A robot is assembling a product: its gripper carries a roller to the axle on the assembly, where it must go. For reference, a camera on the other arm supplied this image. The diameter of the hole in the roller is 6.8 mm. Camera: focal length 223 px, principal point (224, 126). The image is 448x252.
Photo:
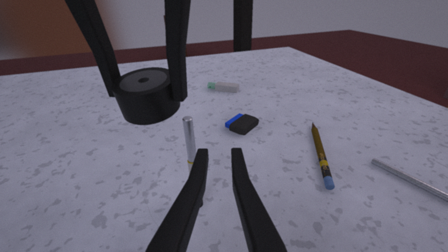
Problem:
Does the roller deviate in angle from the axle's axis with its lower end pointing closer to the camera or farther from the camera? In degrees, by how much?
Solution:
6.1° farther
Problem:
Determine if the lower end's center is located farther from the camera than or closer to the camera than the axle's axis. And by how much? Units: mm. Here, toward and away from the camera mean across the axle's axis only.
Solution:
15.4 mm farther
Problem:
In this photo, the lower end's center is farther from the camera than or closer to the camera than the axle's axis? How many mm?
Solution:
15.4 mm farther
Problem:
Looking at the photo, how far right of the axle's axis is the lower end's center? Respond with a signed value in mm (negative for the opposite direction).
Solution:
-20.8
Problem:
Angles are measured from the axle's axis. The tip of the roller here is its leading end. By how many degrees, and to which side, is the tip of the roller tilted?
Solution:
4.2° to the right
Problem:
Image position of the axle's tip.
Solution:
(187, 117)
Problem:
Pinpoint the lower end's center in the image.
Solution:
(152, 108)
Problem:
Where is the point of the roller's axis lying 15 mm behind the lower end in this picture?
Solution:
(146, 88)
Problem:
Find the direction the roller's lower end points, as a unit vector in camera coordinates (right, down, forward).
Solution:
[0.07, 0.78, 0.62]
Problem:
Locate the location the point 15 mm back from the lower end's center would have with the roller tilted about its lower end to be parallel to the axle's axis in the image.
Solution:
(148, 87)
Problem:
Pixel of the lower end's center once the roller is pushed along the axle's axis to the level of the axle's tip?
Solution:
(153, 112)
